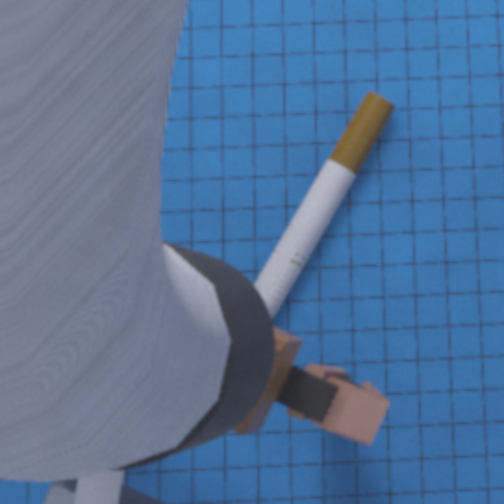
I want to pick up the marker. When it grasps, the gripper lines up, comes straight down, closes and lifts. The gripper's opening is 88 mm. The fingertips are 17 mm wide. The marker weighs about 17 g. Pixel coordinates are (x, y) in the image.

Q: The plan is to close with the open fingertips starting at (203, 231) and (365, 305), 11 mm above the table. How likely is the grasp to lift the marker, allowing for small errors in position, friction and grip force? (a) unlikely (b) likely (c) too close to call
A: c
